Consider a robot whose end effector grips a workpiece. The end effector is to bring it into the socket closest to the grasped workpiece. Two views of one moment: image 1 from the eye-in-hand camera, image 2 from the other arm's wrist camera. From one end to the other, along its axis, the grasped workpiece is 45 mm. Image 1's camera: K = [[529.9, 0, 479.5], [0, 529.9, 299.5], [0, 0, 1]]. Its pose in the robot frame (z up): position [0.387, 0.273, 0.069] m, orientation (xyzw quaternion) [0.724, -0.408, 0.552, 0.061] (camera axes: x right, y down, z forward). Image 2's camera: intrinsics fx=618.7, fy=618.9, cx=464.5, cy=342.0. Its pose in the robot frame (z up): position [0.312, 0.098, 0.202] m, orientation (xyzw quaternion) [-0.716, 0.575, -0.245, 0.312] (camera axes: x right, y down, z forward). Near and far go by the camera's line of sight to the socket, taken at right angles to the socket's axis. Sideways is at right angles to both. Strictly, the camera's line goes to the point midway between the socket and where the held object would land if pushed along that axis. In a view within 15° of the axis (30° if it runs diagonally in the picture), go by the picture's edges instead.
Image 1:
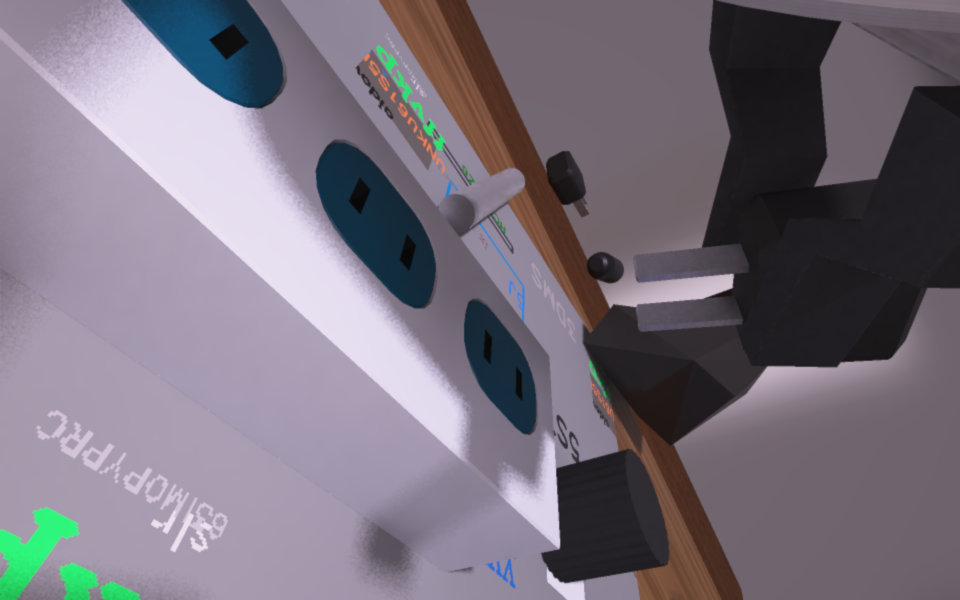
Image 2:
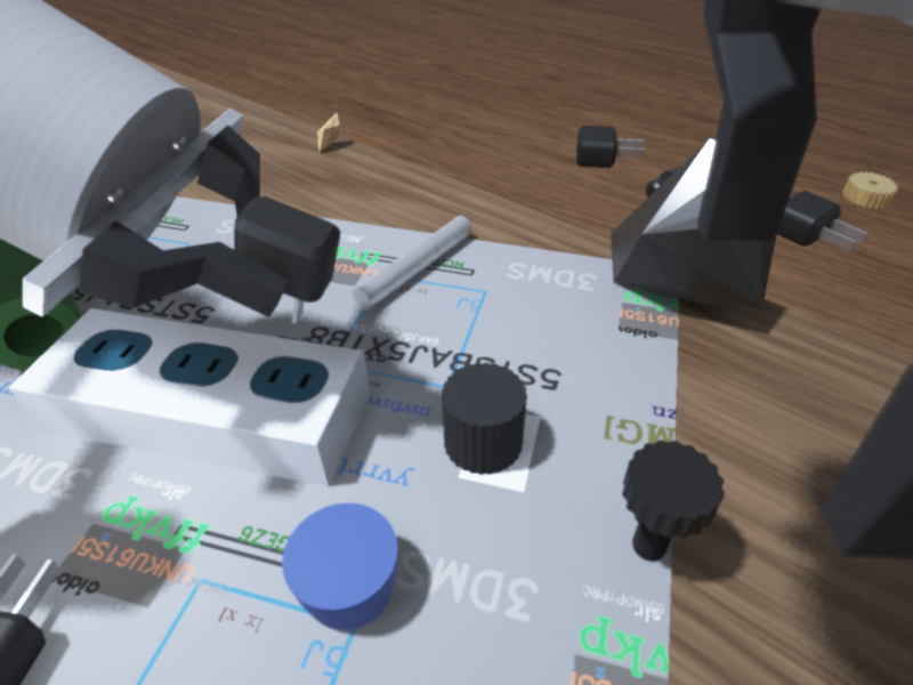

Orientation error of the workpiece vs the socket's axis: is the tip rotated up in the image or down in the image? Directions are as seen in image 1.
Up
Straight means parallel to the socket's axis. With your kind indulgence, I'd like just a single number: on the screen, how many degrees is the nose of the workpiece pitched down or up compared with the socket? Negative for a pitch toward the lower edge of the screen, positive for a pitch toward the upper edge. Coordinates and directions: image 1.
+16°
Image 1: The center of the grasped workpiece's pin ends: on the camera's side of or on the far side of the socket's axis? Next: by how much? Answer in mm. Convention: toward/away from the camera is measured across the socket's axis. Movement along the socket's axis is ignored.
4.4 mm to the far side
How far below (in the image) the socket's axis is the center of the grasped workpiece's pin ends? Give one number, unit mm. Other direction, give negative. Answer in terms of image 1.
-4.1
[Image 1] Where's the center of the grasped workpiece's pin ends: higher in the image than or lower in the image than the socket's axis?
Higher
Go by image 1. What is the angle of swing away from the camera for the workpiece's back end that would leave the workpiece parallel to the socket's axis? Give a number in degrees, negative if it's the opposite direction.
-10
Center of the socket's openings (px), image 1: (503, 365)
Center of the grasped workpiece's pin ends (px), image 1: (635, 294)
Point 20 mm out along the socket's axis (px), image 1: (595, 332)
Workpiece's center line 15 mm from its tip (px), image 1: (720, 286)
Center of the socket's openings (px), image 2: (289, 378)
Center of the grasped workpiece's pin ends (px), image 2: (280, 311)
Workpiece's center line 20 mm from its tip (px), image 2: (284, 274)
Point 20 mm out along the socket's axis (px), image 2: (278, 340)
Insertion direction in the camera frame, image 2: [0.01, 0.73, 0.69]
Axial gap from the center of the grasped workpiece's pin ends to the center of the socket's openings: 29.0 mm
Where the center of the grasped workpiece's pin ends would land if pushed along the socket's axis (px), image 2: (296, 367)
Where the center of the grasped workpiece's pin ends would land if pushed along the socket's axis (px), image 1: (504, 344)
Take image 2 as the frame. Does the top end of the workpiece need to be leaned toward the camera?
No
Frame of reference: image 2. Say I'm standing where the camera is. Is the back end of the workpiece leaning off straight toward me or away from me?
Toward
